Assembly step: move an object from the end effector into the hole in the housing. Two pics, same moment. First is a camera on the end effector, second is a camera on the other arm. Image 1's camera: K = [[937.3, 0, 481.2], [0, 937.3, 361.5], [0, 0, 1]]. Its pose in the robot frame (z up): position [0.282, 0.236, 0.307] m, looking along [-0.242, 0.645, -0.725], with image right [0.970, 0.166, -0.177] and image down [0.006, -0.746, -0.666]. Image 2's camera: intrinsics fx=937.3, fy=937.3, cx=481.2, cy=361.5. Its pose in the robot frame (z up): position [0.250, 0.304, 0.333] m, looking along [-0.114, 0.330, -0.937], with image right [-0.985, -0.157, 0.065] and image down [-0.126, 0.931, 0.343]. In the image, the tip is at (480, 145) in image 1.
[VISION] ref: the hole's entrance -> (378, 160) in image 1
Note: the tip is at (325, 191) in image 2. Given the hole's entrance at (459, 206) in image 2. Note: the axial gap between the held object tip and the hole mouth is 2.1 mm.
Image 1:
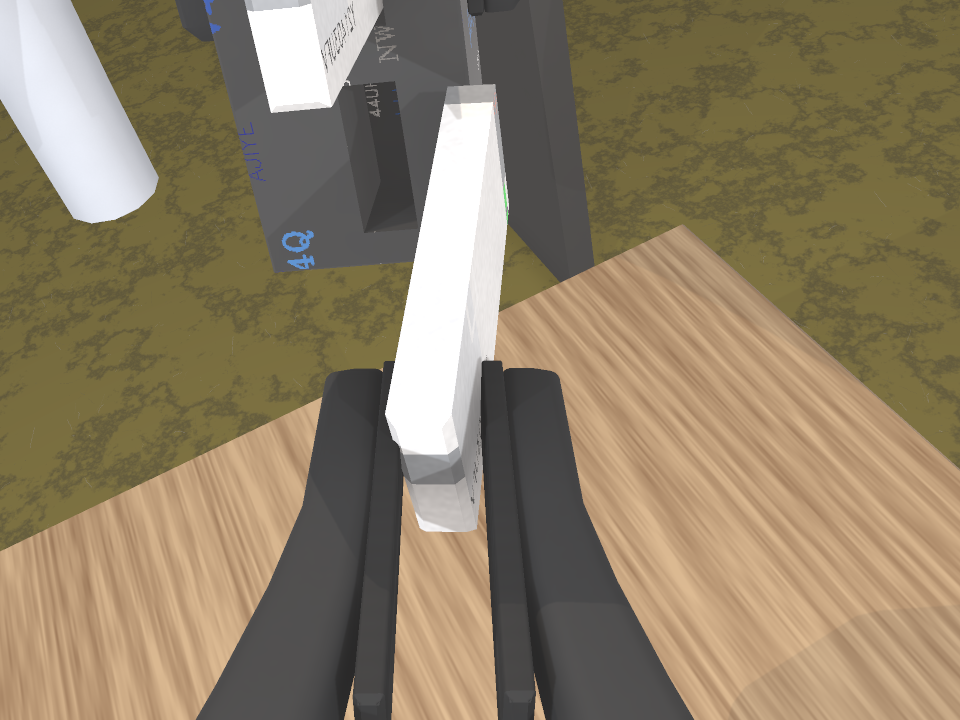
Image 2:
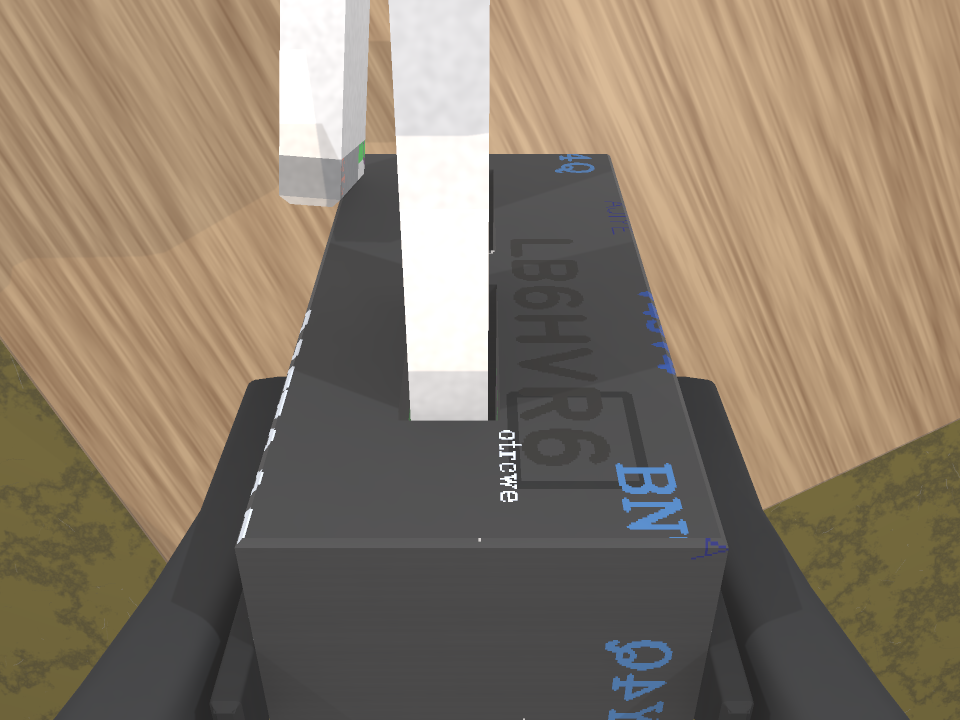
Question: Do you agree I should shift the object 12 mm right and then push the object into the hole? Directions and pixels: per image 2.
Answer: Not yet. Tilt the object's back end 6° left and 14° closer to the camera, pivoting on its tip. Then make that move, and push it straight in.
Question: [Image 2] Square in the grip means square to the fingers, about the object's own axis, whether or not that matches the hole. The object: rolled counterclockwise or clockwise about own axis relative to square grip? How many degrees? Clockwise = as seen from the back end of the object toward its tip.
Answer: Counterclockwise, 8°
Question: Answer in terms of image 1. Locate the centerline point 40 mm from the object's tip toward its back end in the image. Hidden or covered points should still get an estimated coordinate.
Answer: (439, 437)
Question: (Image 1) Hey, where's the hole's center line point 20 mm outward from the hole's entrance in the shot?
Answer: (352, 238)
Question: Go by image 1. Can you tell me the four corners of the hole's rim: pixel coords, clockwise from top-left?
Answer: (335, 86), (395, 81), (418, 228), (364, 233)
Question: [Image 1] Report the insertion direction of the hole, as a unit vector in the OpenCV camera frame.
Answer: [0.04, -0.56, 0.83]
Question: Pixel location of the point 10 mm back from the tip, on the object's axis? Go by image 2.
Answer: (327, 75)
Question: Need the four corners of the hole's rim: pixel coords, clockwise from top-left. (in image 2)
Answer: (427, 169), (493, 169), (495, 250), (417, 250)
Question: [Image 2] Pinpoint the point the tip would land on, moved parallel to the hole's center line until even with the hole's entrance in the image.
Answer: (327, 213)
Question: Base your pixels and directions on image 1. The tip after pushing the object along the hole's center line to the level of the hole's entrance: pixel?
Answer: (481, 138)
